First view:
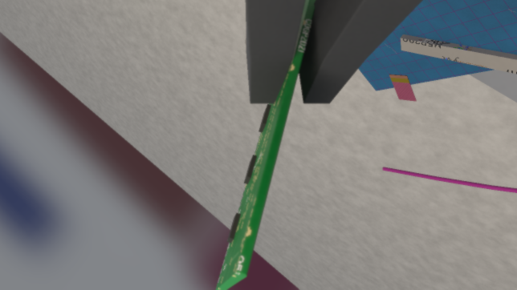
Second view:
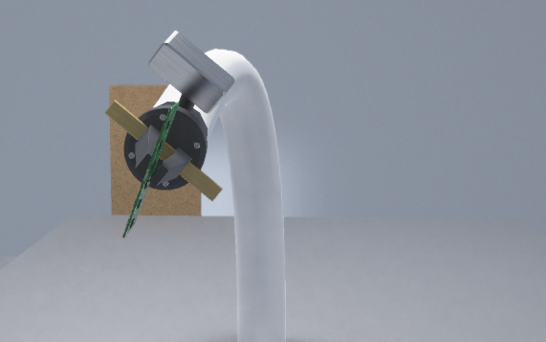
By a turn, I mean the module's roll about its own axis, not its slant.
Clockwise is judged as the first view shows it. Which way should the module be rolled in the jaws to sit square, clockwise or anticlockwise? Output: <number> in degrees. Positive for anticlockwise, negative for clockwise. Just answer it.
19
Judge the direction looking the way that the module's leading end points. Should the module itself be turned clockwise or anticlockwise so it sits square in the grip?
anticlockwise
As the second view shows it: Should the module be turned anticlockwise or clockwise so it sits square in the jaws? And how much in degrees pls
19° clockwise
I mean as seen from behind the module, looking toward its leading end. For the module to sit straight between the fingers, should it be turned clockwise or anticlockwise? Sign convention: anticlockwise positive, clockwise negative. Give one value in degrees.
19
